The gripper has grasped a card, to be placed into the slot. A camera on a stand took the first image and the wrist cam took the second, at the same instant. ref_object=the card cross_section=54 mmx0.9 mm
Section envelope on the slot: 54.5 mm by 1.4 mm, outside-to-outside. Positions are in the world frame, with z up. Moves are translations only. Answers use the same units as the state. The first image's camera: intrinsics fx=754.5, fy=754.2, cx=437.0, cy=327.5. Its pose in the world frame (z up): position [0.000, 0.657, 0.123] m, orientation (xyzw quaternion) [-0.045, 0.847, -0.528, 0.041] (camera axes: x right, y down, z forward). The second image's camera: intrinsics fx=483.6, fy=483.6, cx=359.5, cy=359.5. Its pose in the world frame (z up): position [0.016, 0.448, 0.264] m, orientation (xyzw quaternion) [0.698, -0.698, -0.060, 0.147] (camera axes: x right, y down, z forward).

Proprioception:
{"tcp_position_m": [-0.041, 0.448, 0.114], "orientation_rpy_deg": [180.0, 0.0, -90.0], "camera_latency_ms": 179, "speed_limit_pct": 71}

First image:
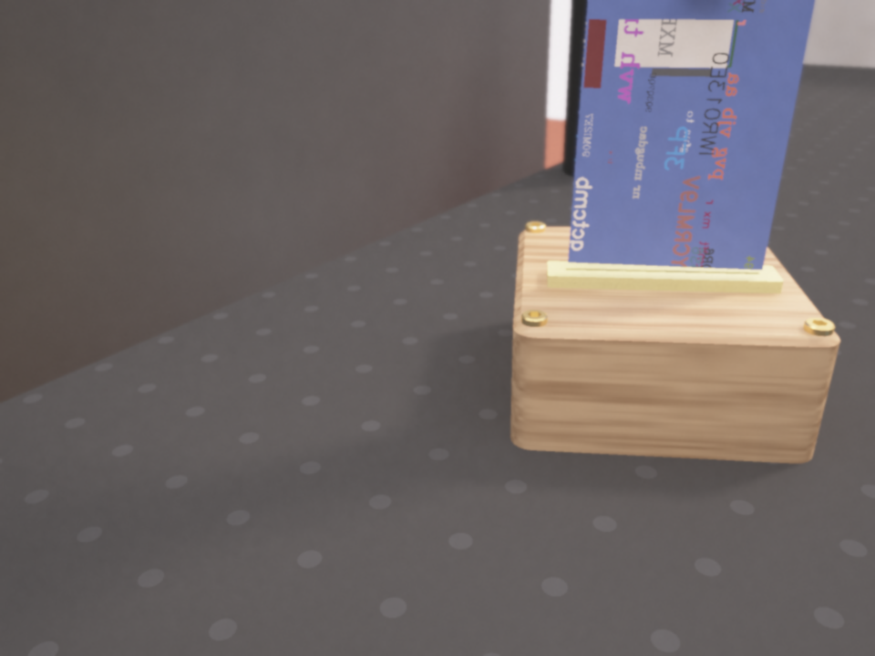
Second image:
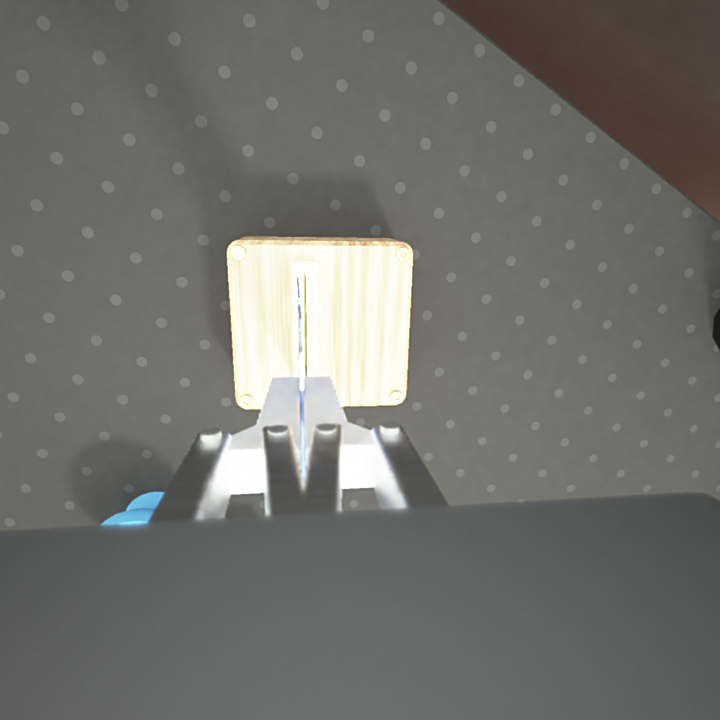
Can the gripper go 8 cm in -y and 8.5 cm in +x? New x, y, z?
[0.044, 0.368, 0.114]
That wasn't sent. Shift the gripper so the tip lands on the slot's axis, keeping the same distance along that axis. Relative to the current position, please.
[0.000, -0.003, 0.000]
